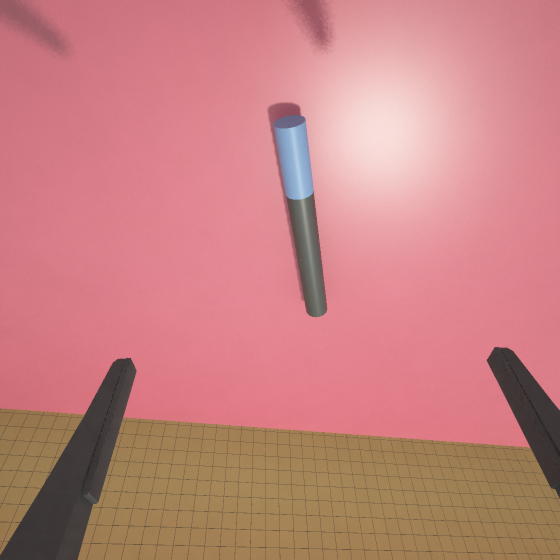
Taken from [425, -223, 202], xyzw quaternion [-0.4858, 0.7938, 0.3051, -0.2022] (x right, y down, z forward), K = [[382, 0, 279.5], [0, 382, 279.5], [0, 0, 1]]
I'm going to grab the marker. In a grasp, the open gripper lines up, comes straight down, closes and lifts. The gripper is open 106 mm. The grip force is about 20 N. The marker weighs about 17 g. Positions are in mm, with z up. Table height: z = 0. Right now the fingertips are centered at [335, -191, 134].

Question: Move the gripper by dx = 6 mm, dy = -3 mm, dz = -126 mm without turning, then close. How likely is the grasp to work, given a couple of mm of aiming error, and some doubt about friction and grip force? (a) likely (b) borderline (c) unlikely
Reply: b

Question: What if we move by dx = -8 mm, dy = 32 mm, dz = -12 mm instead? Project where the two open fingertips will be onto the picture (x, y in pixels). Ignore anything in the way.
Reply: [88, 373] and [384, 364]

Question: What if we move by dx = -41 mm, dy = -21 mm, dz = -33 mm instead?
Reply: [262, 333] and [518, 326]

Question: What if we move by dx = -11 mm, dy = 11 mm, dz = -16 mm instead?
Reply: [142, 350] and [441, 342]

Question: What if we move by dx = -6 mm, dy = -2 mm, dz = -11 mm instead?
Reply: [161, 344] and [485, 334]

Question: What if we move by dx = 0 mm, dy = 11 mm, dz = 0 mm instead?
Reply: [105, 373] and [451, 363]

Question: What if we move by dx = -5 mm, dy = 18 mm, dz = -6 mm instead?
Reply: [106, 369] and [426, 360]

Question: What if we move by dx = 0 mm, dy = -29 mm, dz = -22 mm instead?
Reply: [222, 280] and [554, 271]

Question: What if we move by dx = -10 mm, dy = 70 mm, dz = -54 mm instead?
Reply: [61, 319] and [286, 313]
